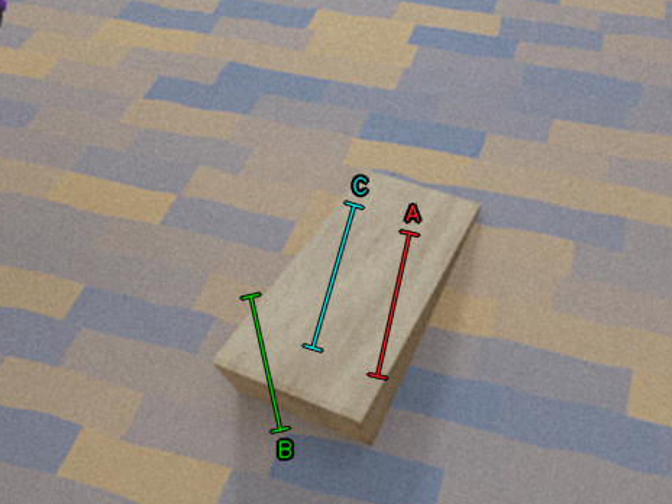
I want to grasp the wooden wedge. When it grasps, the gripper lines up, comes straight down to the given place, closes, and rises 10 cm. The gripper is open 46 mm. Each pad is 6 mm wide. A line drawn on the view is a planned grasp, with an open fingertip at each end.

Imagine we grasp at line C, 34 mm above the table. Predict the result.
The fingers miss it, and close on air.
